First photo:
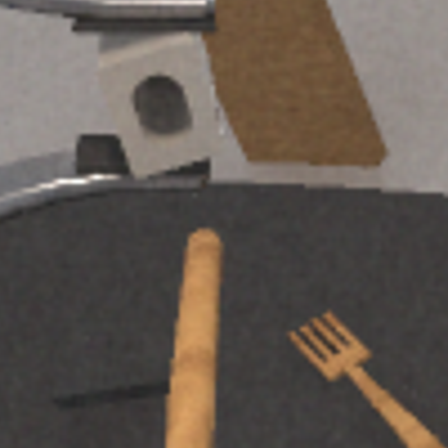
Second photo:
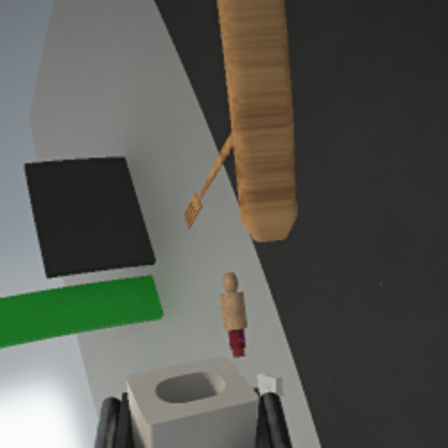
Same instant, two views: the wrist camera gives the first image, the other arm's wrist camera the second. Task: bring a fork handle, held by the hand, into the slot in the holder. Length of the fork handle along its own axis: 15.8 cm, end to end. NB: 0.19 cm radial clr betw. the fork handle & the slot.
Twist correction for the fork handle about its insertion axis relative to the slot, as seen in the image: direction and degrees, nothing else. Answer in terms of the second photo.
counterclockwise 17°
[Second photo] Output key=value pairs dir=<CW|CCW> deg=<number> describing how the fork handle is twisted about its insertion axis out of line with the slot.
dir=CW deg=17
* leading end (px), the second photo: [270, 237]
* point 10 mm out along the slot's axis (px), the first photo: [164, 130]
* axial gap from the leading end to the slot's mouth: 27.1 mm
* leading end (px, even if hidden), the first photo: [205, 252]
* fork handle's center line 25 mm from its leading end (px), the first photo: [200, 307]
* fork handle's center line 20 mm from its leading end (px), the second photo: [262, 126]
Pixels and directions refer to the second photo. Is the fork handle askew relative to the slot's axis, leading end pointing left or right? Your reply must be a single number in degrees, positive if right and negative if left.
+6
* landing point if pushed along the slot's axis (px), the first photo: [196, 188]
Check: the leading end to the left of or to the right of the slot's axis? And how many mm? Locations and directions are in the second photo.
13.9 mm right
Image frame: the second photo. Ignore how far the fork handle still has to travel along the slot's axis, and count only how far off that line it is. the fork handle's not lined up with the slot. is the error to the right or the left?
to the right
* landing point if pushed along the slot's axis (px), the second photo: [262, 367]
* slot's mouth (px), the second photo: [190, 387]
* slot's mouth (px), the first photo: [162, 111]
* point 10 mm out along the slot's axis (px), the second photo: [188, 340]
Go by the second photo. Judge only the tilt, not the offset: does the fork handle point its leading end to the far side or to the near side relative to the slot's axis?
far side
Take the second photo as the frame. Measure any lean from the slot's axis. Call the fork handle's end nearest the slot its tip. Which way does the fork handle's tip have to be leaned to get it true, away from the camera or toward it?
Toward
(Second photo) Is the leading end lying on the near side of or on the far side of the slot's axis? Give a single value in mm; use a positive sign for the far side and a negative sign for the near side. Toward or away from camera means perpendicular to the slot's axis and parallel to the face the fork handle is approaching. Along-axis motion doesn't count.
+7.3
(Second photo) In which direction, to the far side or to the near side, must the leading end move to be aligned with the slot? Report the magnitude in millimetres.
7.3 mm to the near side
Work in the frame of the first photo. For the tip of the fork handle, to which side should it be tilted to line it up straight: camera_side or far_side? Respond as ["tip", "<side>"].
["tip", "camera_side"]
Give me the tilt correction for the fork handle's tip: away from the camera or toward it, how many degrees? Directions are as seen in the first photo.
Toward the camera, 7°
